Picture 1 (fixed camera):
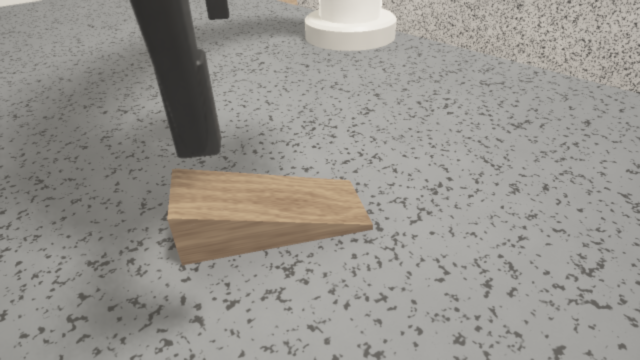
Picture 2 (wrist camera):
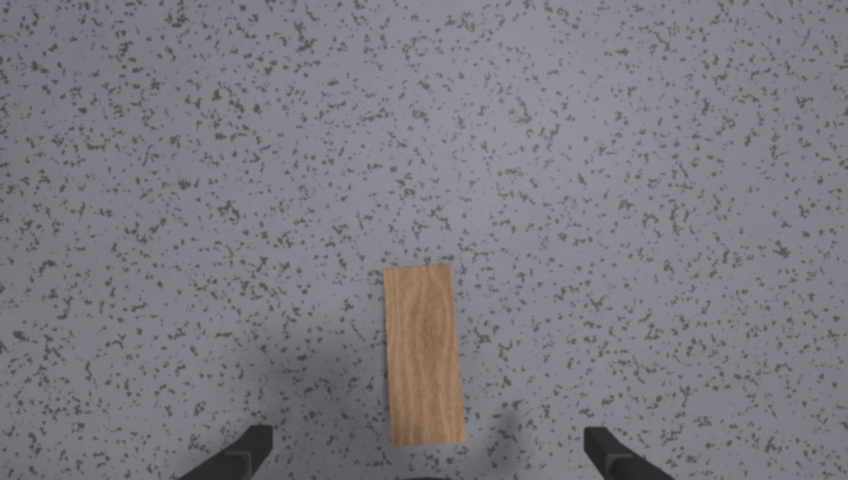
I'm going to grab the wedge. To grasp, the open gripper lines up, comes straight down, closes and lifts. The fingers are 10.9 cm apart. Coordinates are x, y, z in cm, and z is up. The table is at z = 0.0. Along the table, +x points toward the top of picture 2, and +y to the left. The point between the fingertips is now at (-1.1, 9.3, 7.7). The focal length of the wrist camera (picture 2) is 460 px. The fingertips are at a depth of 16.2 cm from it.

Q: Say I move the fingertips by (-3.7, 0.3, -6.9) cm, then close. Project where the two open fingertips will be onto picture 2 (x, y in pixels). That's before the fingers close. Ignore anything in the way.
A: (313, 450) and (531, 451)

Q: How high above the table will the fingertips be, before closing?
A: 0.8 cm

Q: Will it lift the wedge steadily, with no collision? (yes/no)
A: no
